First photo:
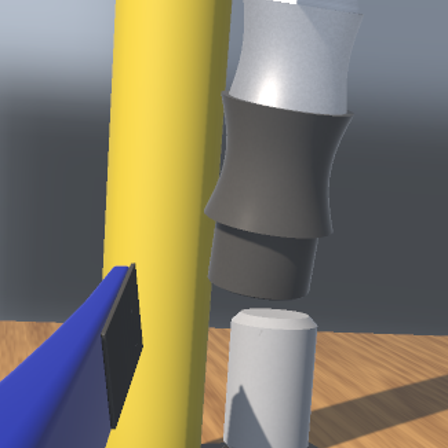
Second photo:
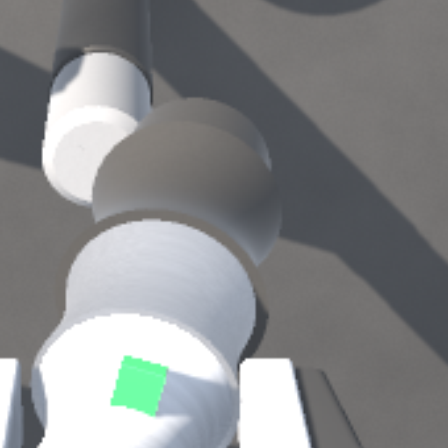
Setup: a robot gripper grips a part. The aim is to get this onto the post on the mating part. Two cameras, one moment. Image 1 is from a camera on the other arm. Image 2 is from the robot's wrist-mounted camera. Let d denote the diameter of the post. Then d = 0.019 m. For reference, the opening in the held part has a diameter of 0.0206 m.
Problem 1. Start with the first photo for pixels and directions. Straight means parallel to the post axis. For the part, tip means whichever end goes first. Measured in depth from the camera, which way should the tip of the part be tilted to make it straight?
Toward the camera
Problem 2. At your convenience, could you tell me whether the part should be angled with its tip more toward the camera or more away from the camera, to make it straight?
Toward
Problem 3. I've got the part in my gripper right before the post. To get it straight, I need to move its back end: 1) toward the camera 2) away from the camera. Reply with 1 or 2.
2
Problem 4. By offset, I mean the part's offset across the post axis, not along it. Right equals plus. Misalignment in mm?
-4.3 mm
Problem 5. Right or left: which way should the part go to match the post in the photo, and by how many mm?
Right, 4.3 mm
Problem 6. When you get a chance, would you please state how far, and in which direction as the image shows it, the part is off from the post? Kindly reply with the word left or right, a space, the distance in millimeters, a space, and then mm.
left 4.3 mm
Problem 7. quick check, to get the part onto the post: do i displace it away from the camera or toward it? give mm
toward the camera, 16.5 mm
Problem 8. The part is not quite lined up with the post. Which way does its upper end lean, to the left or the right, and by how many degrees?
To the right, 5°
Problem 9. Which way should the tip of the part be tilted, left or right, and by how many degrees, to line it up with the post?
Right, 5 degrees
